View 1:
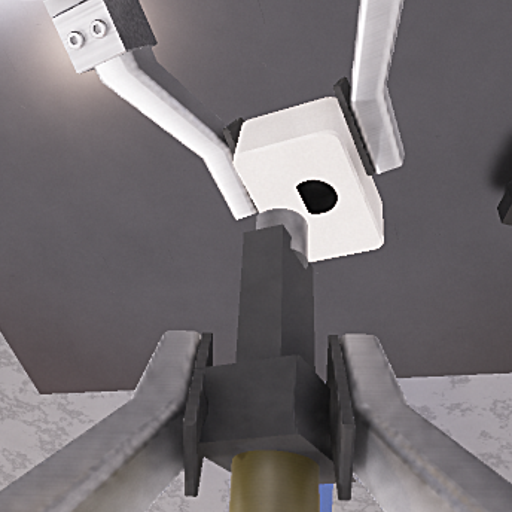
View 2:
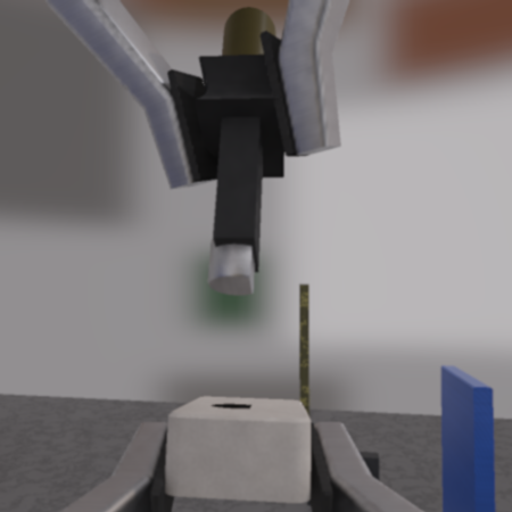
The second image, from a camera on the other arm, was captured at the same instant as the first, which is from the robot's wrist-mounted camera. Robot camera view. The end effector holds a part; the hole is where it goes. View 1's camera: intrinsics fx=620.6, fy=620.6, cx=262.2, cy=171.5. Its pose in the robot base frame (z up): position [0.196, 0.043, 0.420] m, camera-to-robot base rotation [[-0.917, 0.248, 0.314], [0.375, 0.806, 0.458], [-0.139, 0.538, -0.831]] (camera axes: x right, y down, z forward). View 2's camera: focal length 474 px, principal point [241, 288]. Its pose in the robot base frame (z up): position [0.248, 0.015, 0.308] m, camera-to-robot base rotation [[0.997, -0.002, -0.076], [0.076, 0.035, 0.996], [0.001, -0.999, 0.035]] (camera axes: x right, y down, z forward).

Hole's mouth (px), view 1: [314, 197]
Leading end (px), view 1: [280, 223]
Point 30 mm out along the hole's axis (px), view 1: [307, 282]
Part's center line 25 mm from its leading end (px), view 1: [278, 329]
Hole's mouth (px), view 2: [236, 406]
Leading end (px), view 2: [235, 286]
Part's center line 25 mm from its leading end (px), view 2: [241, 186]
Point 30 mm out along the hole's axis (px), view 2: [240, 284]
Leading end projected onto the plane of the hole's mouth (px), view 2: [231, 414]
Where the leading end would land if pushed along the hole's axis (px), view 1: [290, 150]

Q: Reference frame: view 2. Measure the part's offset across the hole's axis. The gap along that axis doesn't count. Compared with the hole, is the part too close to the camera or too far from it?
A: Too close

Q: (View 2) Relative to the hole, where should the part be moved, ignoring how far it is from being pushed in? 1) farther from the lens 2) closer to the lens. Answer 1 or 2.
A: 1

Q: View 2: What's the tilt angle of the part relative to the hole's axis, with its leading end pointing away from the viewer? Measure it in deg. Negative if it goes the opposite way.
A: -13

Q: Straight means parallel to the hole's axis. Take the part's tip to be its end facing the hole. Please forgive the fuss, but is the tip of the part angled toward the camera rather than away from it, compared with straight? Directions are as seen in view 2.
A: Yes

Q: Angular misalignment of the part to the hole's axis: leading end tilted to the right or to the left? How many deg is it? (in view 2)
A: Left, 1°

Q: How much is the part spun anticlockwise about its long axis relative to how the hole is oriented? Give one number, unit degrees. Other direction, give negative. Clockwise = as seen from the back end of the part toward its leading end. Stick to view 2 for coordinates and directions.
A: -1
